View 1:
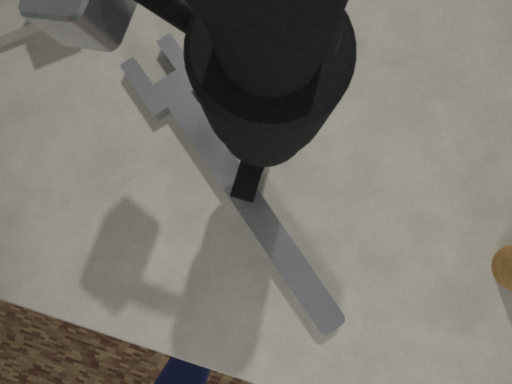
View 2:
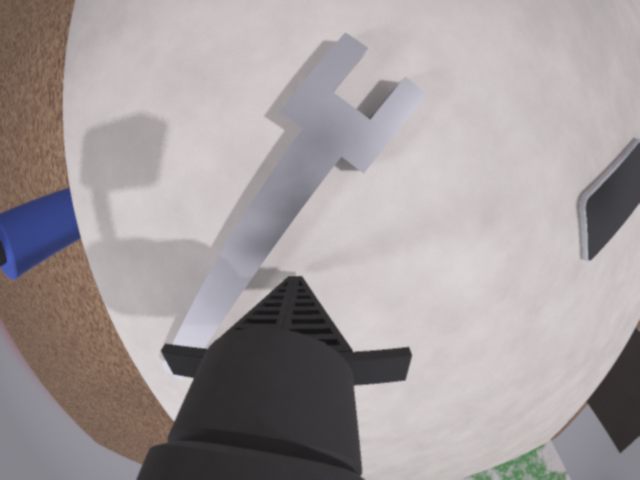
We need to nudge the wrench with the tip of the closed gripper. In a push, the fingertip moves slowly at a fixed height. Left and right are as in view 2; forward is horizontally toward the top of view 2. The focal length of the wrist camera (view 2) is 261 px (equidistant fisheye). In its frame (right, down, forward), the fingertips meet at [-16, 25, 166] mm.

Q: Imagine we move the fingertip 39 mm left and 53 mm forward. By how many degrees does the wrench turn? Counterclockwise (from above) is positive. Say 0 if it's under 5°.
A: 12

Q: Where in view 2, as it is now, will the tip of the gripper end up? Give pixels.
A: [227, 198]

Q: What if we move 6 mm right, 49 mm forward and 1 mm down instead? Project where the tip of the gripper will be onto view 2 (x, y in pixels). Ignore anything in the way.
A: [302, 202]

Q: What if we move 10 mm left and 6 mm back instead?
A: [280, 286]
